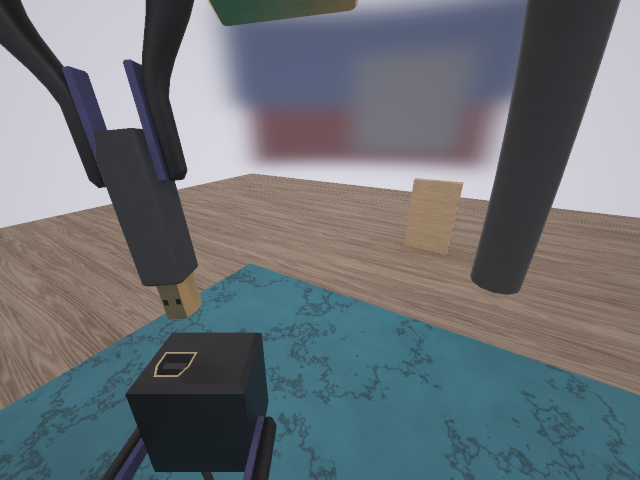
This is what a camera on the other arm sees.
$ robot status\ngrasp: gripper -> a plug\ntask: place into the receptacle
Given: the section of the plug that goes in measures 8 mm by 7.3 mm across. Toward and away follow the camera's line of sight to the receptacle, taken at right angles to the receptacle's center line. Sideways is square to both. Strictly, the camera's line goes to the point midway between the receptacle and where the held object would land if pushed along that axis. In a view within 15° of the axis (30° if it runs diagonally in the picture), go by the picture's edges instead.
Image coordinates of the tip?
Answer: (184, 311)

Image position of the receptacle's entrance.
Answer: (174, 363)

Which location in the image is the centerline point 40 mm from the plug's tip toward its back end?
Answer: (140, 174)

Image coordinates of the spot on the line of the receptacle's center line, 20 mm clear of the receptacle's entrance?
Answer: (158, 305)

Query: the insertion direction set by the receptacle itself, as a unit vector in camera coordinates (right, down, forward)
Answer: [0.00, 0.93, 0.37]

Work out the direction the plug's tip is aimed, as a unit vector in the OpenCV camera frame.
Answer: [0.09, 0.93, 0.35]

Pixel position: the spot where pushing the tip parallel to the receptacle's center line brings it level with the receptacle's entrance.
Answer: (191, 344)

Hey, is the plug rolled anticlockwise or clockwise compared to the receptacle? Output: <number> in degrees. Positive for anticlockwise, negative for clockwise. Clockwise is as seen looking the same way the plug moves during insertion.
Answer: 0

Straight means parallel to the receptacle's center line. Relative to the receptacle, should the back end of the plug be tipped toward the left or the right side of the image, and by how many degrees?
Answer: Toward the right side, 4 degrees

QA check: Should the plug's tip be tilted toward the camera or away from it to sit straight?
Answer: The tip should be tilted 4° away from the camera.

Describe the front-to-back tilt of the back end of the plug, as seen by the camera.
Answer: Leaning away from the camera

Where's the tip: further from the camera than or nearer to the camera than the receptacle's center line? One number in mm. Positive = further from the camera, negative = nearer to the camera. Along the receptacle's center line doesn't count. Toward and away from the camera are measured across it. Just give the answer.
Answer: 5.7

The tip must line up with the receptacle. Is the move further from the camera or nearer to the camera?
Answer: Nearer
